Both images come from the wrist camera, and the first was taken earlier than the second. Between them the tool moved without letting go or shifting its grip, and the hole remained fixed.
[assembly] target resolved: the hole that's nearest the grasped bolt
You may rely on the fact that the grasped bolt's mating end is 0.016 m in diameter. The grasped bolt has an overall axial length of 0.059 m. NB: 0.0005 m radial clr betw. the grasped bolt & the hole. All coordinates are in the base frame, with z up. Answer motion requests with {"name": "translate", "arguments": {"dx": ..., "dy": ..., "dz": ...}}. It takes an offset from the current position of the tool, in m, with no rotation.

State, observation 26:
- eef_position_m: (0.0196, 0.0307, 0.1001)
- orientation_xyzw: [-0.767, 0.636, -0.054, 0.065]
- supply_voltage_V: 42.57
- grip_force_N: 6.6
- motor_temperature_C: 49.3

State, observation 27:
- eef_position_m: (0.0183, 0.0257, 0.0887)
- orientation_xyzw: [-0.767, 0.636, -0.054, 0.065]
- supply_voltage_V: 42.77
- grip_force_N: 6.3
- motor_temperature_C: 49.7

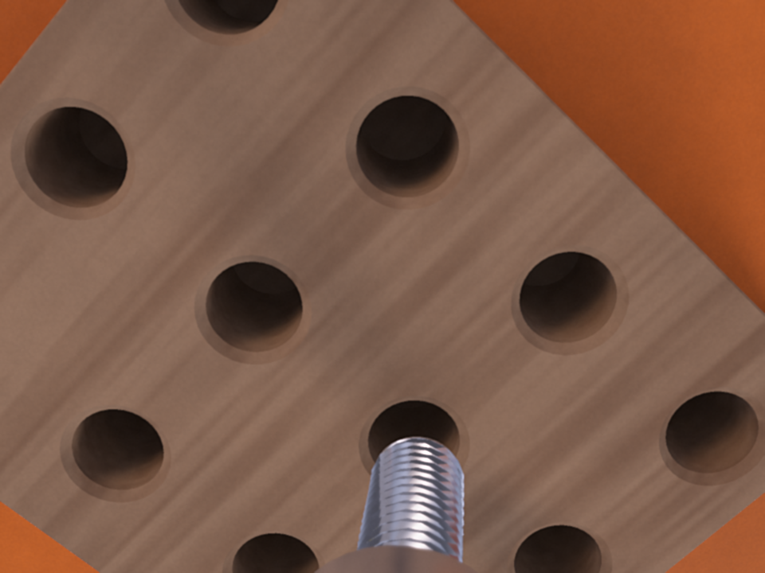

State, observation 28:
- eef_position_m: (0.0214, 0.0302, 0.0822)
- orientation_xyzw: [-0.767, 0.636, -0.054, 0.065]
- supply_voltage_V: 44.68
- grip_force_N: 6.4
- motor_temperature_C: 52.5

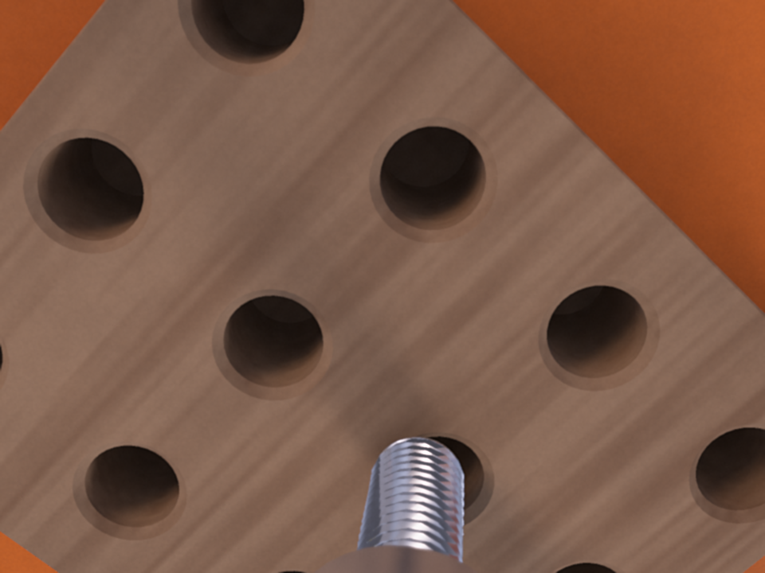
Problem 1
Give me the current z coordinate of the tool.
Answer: 0.0822 m
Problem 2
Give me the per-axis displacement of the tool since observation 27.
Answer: (0.0031, 0.0045, -0.0065)
